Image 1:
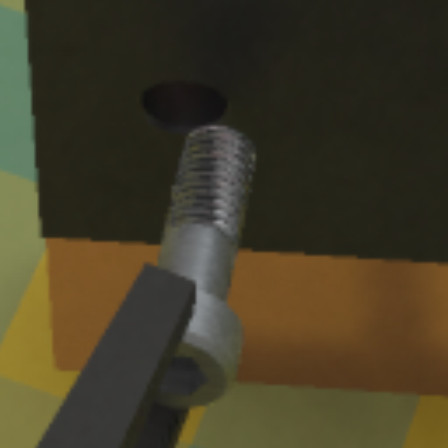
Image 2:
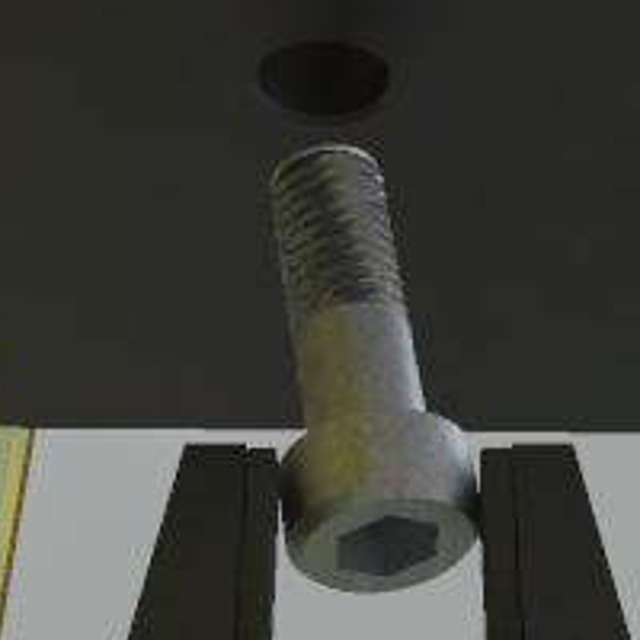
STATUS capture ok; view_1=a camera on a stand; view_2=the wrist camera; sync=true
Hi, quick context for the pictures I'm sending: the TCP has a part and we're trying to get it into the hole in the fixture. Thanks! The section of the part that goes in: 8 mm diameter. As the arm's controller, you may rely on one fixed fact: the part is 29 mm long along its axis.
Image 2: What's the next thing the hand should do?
Swing the part's tail end 9° left and 6° to the far side, pivoting on its leading end. Shift the part 4.2 mm to the near side. Then guide it straight in.
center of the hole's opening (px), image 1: (184, 108)
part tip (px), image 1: (220, 148)
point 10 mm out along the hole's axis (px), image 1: (177, 188)
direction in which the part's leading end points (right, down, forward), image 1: [0.18, -0.61, 0.77]
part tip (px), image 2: (324, 176)
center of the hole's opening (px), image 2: (323, 84)
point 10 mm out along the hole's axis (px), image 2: (319, 206)
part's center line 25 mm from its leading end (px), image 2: (376, 485)
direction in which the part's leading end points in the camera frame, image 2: [-0.15, -0.68, 0.71]
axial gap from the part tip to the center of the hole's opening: 4.9 mm
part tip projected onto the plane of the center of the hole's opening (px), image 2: (325, 118)
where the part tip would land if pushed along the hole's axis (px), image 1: (223, 109)
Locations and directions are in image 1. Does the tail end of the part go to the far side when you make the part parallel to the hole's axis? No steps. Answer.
yes
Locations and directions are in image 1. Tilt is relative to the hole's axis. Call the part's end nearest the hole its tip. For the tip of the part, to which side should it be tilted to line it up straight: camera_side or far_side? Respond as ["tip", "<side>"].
["tip", "camera_side"]
